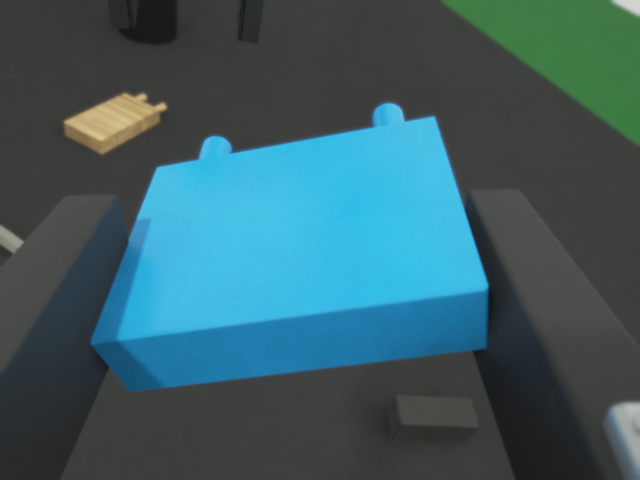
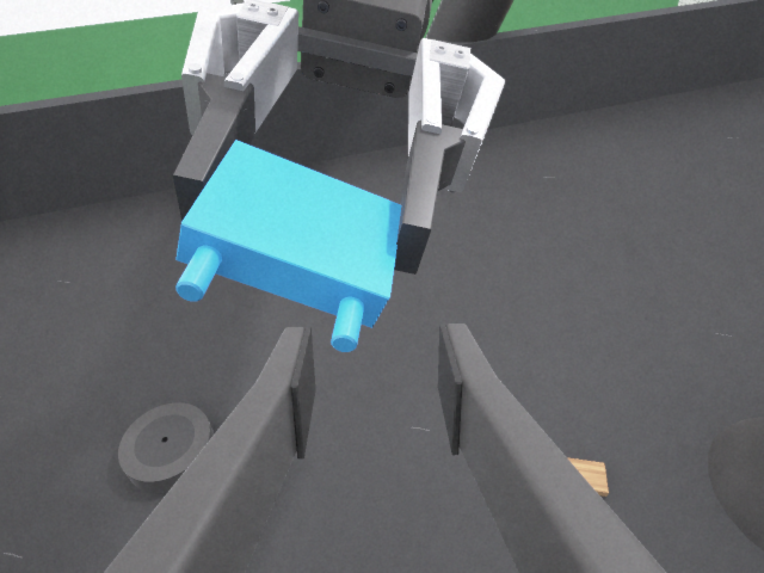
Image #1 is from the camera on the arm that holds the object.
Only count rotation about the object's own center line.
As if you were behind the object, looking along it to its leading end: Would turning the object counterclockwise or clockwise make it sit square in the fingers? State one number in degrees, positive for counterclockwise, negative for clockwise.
-11

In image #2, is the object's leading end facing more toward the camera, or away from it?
toward

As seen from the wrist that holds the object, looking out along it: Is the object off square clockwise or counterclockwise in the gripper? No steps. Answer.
counterclockwise
